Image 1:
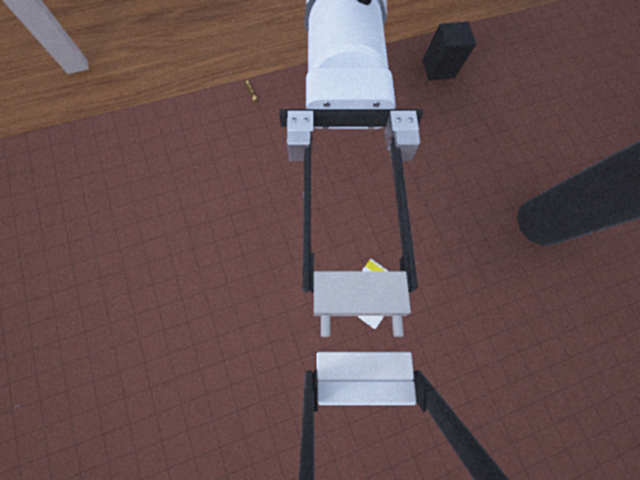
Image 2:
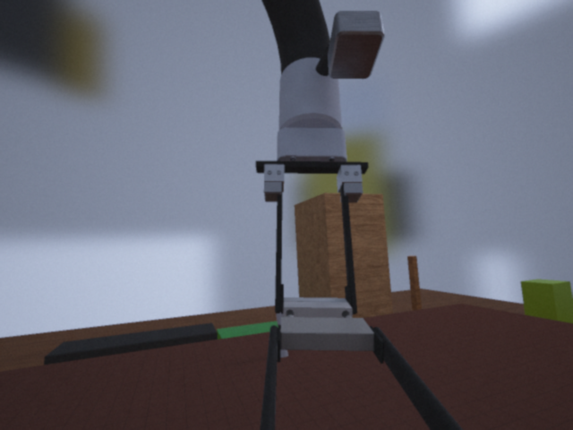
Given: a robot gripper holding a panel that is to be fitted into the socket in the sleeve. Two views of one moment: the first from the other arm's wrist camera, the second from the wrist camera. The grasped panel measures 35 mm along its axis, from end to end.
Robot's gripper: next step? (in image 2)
It's lined up and straight, so push it straight in.
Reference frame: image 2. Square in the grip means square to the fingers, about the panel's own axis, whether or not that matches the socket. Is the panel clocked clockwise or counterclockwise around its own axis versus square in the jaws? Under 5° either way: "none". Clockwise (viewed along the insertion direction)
none
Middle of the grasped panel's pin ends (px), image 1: (362, 336)
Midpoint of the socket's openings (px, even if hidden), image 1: (363, 353)
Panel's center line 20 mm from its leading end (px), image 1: (360, 299)
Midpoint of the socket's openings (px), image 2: (317, 313)
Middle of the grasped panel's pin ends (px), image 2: (319, 318)
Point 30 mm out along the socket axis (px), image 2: (323, 331)
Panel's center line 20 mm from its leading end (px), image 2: (323, 330)
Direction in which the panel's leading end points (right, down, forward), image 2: [0.00, -0.02, 1.00]
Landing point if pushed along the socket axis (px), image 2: (317, 313)
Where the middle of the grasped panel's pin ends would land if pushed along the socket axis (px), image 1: (363, 353)
